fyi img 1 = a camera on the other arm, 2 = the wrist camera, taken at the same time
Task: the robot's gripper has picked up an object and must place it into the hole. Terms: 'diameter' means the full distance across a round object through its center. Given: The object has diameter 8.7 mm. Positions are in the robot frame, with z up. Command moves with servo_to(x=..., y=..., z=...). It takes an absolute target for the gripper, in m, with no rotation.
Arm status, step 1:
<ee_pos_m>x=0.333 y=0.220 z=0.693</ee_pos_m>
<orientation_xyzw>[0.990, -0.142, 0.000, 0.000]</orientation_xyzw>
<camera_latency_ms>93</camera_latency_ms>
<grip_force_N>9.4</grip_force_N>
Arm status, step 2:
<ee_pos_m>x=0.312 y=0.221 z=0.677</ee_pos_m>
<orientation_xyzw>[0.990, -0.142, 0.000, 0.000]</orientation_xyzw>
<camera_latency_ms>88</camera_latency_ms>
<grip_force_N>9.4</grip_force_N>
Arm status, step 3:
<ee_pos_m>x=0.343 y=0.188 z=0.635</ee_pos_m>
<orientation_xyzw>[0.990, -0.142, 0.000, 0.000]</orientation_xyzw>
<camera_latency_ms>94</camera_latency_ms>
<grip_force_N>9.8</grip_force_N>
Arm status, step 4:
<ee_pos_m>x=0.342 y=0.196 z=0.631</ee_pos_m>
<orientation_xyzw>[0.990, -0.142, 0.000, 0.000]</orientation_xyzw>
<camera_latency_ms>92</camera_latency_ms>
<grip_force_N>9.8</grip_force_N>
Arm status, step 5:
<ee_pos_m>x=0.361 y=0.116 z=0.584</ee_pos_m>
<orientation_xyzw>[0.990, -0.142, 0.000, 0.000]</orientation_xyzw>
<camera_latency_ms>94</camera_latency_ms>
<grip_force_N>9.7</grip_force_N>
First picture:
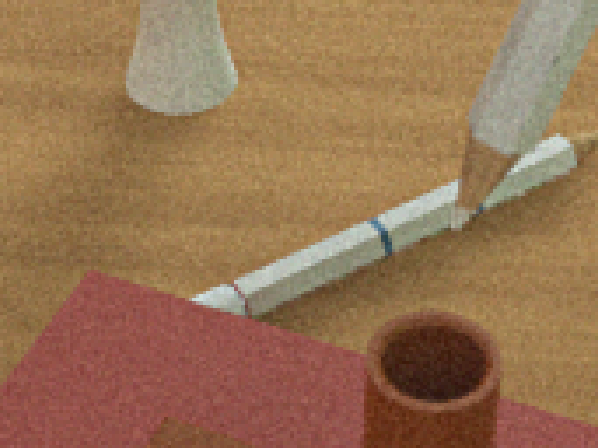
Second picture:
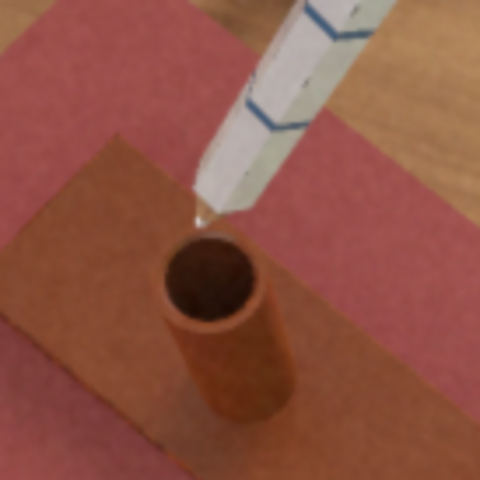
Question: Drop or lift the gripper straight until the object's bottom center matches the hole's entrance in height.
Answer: servo_to(x=0.361, y=0.116, z=0.563)
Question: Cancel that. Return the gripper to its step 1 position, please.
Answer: servo_to(x=0.333, y=0.220, z=0.693)
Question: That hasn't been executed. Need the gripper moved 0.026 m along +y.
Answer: servo_to(x=0.361, y=0.142, z=0.584)
